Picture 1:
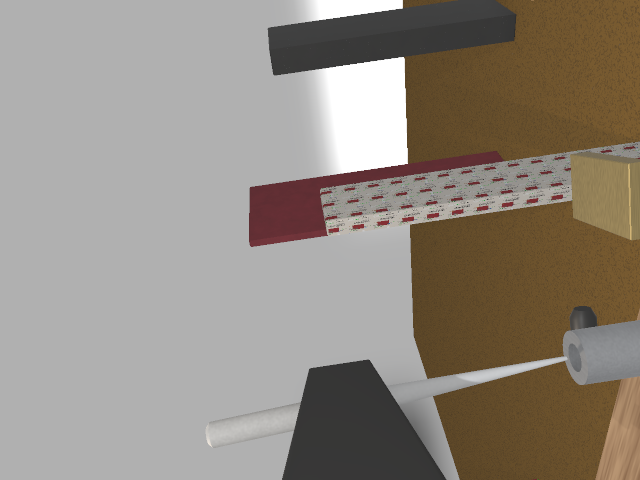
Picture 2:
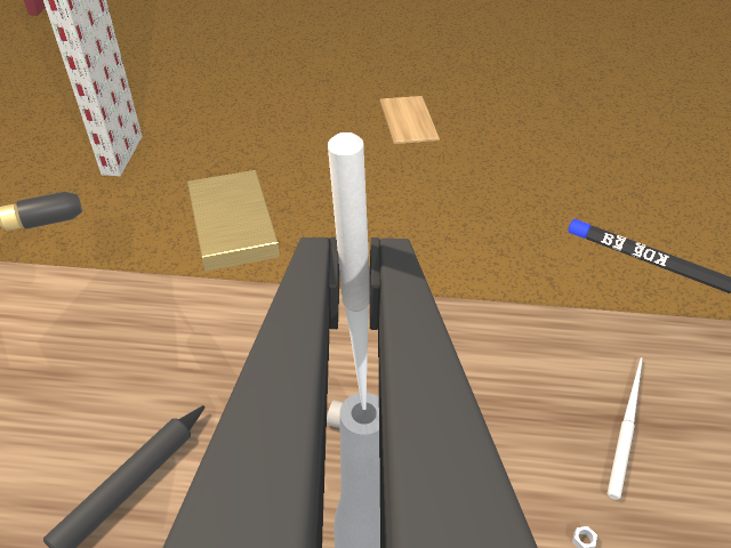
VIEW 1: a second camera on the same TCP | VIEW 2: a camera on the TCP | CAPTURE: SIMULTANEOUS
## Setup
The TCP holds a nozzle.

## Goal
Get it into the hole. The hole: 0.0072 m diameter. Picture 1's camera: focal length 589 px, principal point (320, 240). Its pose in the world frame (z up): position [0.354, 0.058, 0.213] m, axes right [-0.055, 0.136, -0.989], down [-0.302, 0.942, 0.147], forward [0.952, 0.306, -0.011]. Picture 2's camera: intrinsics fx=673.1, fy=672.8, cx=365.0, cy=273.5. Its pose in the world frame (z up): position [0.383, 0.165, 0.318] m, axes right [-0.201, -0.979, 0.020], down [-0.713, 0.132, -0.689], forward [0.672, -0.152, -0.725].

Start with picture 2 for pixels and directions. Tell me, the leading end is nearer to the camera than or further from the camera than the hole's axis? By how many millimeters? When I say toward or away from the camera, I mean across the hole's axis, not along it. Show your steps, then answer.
Picture 2: leading end at (364, 408), hole at (364, 413)
Picture 1: leading end at (566, 358), hole at (574, 357)
Let g be the gap along the axis, d the offset away from picture 2's camera, and s the offset to the right in picture 2
s ≈ 0.0 mm
In picture 2 it looks 1.3 mm out along the axis: 0.53 g + 0.85 d = 1.3
In picture 1 it looks 2.0 mm out along the axis: 0.93 g + 0.26 d - 0.26 s = 2.0
Solving: g = 2.1 mm, d = 0.2 mm
Final answer: 0.2 mm further

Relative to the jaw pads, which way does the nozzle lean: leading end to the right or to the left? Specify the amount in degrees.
3° right

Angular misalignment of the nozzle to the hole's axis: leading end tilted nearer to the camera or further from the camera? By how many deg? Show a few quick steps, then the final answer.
If it were straight, the nozzle would be seen about 32° from end-on
It's seen about 31° from end-on
Its tail end leans 32 - 31 = 1° nearer to the camera, so its leading end points further from the camera
Final answer: 1° further

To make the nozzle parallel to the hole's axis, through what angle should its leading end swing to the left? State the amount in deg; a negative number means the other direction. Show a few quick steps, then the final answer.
Leading end at (364, 408)
50 mm back along its center line: (356, 294)
If it were straight, that would be at (368, 289)
The difference has a component of 11.8 px to the left
At about 4.39 px/mm, that's 11.8 / 4.39 = 2.7 mm
Its tail end leans asin(2.7 / 50) = 3° that way, so its leading end points to the right
Final answer: 3
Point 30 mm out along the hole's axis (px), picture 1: (458, 375)
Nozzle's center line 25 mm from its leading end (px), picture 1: (470, 378)
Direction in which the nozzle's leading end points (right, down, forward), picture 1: [0.98, -0.21, 0.01]
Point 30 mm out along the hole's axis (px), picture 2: (366, 348)
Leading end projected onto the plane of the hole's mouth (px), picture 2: (364, 412)
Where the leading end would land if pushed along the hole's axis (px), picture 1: (574, 356)

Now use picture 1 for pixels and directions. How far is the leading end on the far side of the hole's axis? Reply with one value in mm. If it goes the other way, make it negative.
0.2
